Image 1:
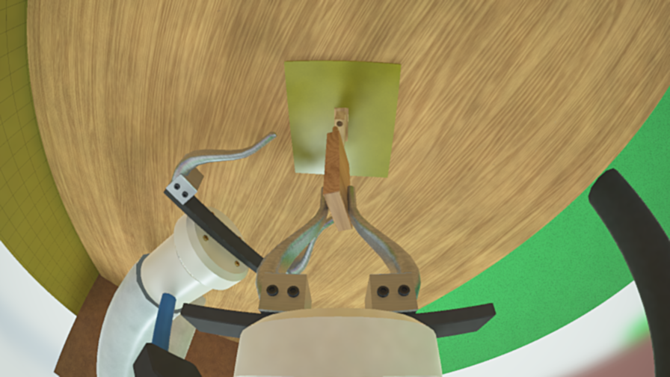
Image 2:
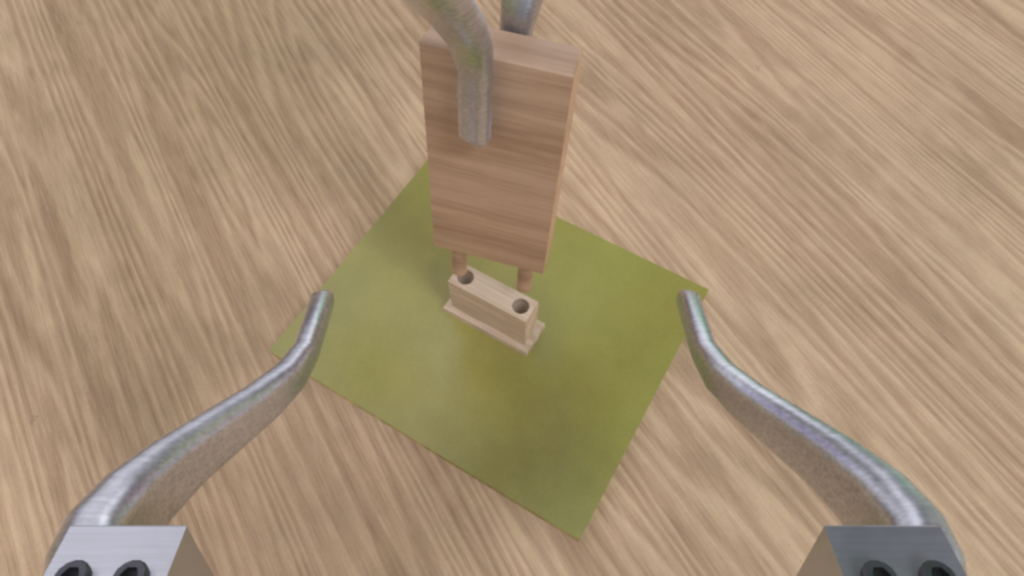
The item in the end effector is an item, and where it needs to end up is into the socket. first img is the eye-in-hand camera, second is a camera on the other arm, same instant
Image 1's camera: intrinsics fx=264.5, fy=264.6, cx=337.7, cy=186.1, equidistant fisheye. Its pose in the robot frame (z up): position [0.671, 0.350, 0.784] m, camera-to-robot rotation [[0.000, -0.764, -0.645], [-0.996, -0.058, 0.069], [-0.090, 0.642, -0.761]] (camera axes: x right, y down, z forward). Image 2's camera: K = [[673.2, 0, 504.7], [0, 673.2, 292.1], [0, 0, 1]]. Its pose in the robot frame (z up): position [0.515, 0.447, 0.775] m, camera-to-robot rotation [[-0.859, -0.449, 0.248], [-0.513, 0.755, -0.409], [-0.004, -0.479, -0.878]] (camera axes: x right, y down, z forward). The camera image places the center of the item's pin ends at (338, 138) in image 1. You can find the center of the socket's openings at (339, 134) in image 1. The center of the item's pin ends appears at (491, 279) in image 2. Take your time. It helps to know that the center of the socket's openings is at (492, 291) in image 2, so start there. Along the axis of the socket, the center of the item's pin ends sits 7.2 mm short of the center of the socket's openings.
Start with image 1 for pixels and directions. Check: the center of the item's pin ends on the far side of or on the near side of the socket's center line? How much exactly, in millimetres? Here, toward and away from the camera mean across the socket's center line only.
0.2 mm to the near side
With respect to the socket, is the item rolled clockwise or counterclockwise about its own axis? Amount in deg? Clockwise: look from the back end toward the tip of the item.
15 degrees counterclockwise
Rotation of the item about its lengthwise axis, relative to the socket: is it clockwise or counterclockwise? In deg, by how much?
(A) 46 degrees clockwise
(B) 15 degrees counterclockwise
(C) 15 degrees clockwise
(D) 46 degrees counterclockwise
B
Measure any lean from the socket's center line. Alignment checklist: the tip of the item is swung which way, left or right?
left
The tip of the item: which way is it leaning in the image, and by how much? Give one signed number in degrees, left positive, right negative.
5°
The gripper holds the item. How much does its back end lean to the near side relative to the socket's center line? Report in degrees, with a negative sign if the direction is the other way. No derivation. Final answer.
1
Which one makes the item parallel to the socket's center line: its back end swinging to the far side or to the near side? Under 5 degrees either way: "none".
none
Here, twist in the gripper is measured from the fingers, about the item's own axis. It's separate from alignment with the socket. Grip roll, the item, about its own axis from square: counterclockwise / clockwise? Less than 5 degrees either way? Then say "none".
counterclockwise
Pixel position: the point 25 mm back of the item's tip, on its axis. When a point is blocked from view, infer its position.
(338, 156)
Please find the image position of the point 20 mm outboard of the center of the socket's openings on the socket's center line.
(337, 147)
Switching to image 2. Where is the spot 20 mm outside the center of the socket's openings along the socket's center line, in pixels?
(491, 256)
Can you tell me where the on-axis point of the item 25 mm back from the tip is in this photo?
(493, 225)
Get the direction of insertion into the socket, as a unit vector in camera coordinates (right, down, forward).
[0.00, 0.48, 0.88]
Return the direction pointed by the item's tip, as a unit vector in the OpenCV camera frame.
[-0.04, 0.54, 0.84]
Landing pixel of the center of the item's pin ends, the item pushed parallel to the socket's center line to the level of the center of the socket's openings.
(491, 291)
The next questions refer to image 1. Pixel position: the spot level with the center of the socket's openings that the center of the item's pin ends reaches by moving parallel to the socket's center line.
(339, 134)
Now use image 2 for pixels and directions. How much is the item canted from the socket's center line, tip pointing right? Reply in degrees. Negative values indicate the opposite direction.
-3
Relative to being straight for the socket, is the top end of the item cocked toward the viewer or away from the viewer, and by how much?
Away from the viewer, 4°
